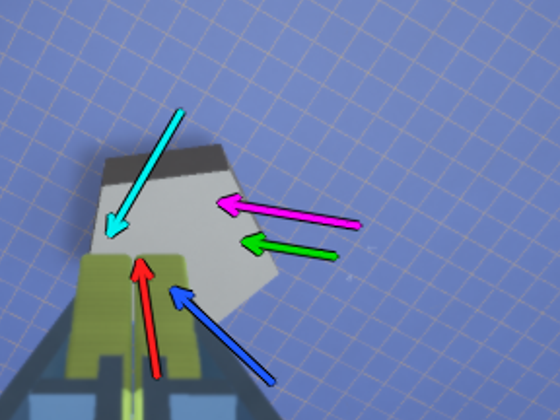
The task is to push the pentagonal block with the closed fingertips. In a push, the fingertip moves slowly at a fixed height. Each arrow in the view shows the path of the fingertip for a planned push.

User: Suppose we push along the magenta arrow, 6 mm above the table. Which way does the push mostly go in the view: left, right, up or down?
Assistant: left

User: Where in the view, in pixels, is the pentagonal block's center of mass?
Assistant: (174, 239)

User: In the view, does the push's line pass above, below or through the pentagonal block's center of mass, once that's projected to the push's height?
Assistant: Above it

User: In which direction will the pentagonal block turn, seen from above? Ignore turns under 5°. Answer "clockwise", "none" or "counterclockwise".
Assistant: counterclockwise
